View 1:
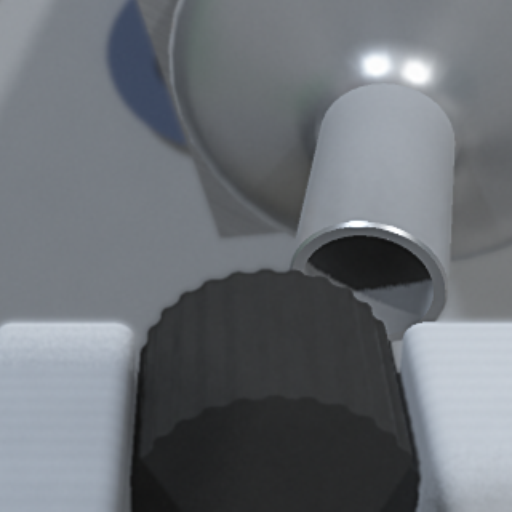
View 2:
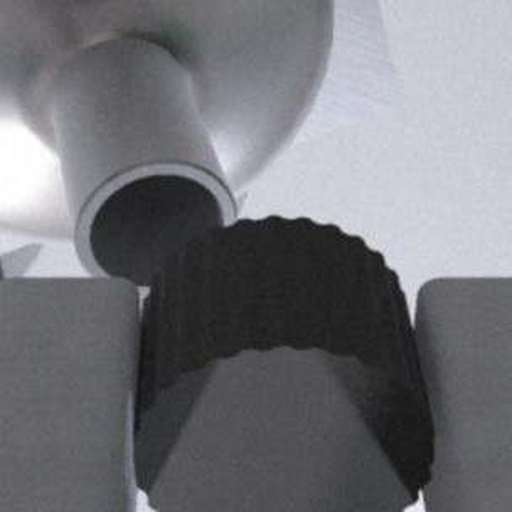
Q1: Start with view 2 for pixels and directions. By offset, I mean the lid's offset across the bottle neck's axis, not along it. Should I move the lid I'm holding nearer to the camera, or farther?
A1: I should move it nearer.
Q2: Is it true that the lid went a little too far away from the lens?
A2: Yes
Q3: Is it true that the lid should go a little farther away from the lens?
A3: No
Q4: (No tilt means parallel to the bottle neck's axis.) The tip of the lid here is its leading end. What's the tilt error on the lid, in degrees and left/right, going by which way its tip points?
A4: 12° right
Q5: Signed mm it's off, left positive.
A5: -6 mm
